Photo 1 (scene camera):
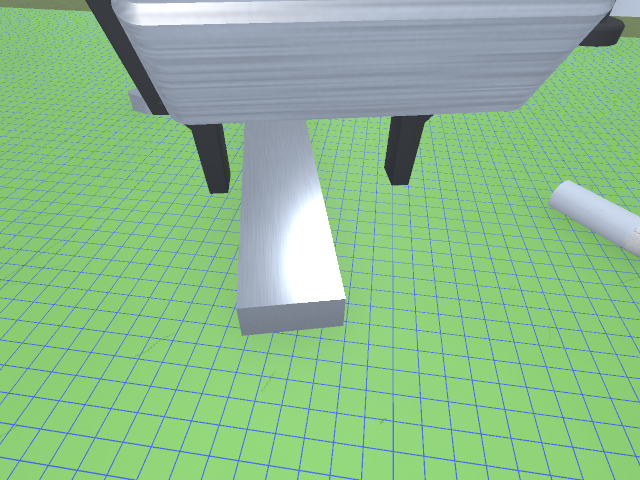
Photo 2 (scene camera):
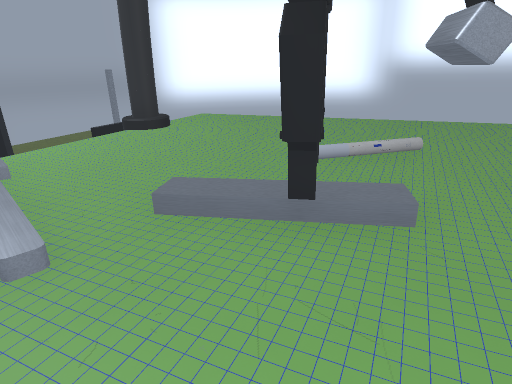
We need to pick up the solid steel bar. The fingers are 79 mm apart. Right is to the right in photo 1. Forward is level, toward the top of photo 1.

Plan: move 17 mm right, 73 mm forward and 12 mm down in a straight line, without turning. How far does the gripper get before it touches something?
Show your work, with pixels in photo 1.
Path of the gripper's tip: [309, 179] to [337, 133]
Height above the table: 22 mm to 10 mm
After 34 mm, a finger hits the solid steel bar at [253, 166].
Answer: About 34 mm
